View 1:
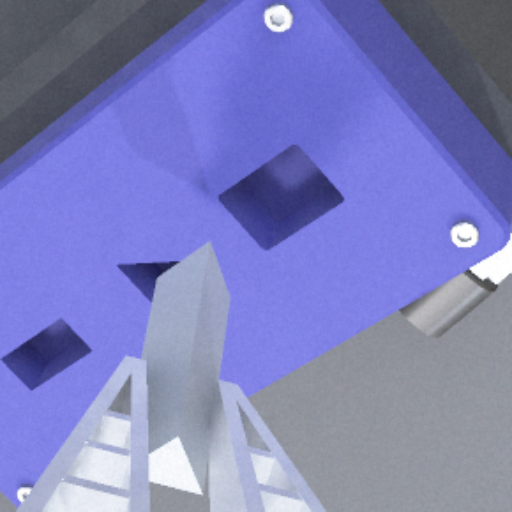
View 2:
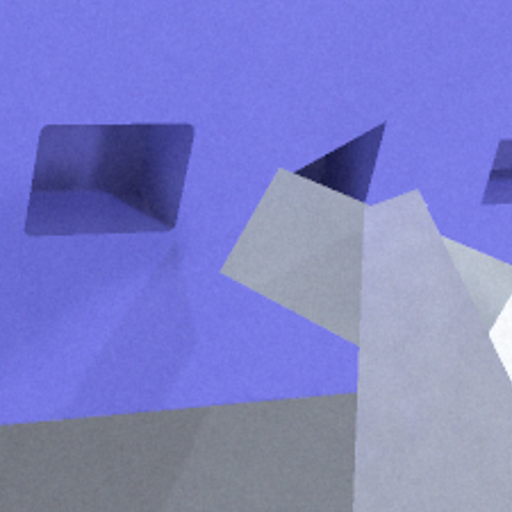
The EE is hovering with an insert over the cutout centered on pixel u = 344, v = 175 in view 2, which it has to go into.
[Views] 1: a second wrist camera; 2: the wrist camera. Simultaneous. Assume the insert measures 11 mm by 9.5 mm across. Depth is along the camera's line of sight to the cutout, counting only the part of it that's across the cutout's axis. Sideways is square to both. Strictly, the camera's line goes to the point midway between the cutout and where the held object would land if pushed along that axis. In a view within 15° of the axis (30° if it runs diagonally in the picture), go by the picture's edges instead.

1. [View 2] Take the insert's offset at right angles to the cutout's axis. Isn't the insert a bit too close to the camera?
Yes
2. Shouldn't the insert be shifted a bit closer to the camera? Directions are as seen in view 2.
No
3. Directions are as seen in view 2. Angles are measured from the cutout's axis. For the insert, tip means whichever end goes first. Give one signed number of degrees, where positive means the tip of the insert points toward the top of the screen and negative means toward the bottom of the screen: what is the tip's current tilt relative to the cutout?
-10
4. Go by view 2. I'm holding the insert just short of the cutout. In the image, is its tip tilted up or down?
Down
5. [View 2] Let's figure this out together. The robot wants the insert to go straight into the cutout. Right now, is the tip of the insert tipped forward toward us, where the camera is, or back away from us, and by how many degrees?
Back away from us, 8 degrees.
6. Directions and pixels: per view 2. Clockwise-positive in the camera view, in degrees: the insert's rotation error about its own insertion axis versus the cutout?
-31°
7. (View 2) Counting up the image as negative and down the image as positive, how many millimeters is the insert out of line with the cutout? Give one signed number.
+8.7 mm
